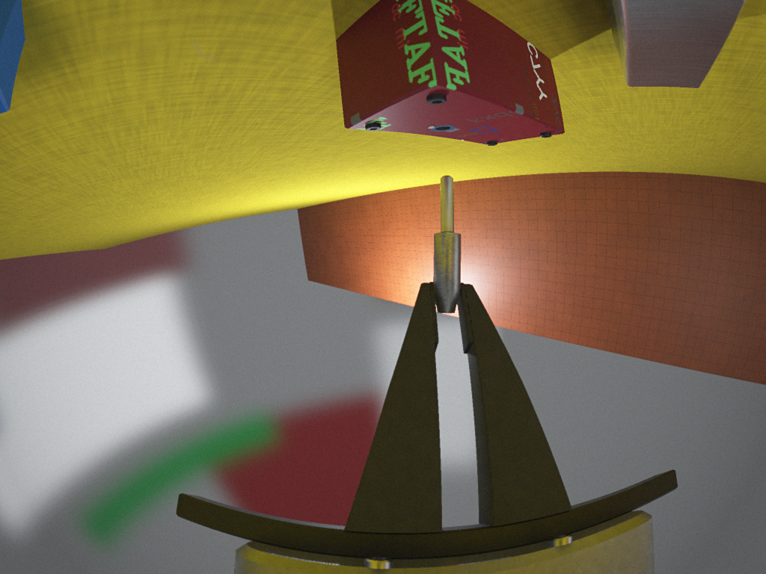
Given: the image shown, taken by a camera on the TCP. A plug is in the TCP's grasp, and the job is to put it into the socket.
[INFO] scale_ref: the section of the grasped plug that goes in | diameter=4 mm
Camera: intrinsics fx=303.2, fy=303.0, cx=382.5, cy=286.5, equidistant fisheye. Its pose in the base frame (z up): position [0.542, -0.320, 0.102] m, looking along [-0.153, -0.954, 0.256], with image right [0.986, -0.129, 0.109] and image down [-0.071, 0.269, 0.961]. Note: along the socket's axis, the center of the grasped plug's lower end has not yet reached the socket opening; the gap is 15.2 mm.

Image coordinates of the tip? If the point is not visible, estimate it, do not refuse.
(446, 176)

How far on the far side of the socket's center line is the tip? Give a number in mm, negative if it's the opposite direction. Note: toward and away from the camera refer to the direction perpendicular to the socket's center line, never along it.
+1

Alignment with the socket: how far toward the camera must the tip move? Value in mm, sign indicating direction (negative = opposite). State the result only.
+1

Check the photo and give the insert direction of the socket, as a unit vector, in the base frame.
[0.00, 0.00, -1.00]

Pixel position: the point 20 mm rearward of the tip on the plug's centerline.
(447, 241)

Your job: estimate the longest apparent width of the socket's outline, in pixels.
15 px

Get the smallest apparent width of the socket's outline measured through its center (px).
3 px

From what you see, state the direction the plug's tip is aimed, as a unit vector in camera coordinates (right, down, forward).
[0.02, -1.00, -0.01]

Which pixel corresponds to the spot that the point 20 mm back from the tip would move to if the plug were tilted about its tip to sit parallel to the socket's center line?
(452, 241)

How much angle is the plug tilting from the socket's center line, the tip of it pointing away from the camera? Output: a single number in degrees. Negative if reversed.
+16

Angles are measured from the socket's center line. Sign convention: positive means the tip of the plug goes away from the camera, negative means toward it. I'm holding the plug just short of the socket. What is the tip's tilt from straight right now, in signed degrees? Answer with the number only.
16

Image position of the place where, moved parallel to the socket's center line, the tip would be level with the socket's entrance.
(441, 129)

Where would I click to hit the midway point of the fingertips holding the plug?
(445, 288)

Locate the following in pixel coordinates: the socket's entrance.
(442, 128)

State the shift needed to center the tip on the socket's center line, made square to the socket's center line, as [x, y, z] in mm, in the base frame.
[0.5, 1.0, 0.0]

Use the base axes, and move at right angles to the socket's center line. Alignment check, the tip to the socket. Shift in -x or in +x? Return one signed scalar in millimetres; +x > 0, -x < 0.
+1
